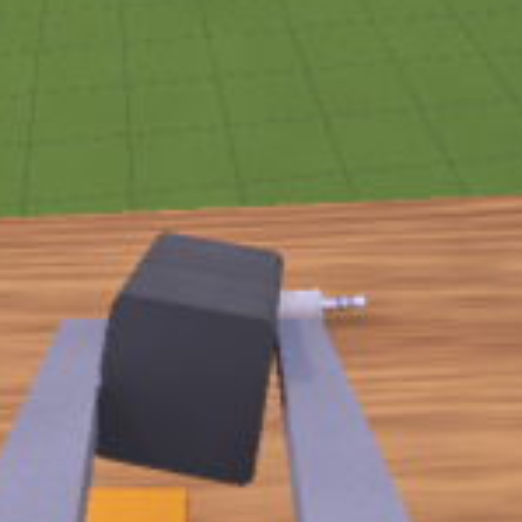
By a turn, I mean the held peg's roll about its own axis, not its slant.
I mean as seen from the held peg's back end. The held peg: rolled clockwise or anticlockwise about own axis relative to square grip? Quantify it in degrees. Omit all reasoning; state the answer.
8 degrees clockwise
